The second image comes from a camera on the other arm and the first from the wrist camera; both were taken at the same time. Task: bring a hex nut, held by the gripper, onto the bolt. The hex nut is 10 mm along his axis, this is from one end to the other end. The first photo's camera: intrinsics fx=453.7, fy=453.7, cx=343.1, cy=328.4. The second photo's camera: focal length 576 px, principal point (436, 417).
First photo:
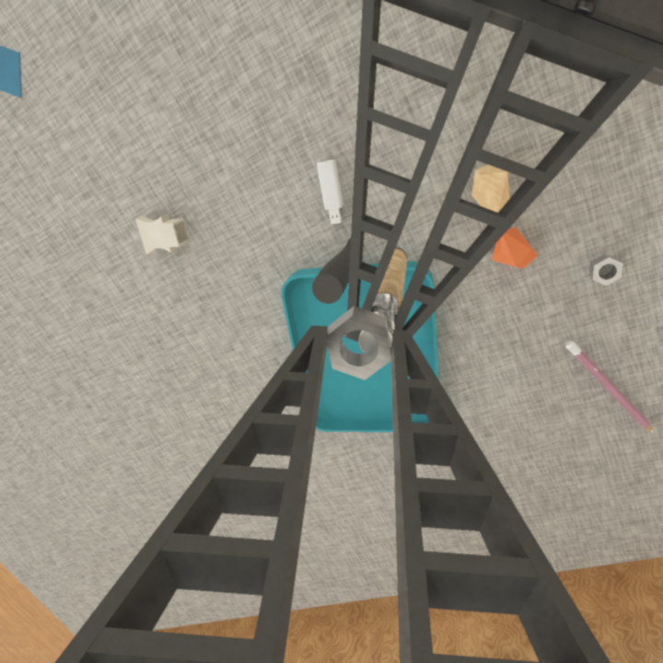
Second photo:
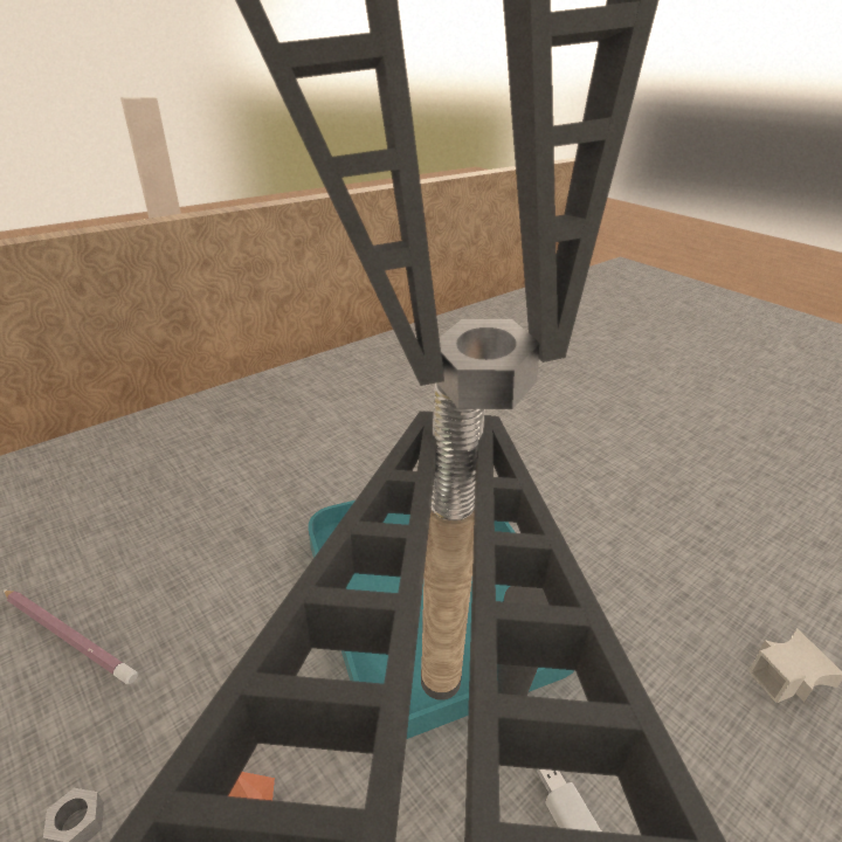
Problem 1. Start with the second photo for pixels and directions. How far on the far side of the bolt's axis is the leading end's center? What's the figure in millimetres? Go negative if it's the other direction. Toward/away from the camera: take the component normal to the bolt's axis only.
-0.1
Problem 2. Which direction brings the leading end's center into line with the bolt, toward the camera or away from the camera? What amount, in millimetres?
0.1 mm away
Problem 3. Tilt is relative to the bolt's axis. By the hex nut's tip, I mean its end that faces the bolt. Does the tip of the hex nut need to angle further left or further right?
Further left
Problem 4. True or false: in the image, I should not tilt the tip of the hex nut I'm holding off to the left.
False
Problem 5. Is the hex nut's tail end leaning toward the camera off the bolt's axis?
yes
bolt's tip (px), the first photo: (375, 341)
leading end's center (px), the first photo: (360, 336)
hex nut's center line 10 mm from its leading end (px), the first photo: (358, 348)
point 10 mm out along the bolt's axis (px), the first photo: (372, 353)
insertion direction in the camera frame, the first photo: [0.16, -0.36, 0.92]
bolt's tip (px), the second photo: (460, 384)
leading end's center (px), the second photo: (485, 382)
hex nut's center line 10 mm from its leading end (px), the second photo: (486, 343)
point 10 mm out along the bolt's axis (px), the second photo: (463, 345)
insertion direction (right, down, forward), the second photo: [-0.03, 0.78, 0.62]
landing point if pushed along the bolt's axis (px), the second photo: (485, 387)
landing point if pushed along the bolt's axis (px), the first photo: (360, 335)
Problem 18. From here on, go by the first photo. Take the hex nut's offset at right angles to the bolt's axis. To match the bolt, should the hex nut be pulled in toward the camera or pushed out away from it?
Pushed out
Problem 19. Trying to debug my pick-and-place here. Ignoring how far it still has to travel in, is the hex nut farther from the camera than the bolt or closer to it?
Closer
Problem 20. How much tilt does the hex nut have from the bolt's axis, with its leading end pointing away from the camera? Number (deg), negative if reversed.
1.4
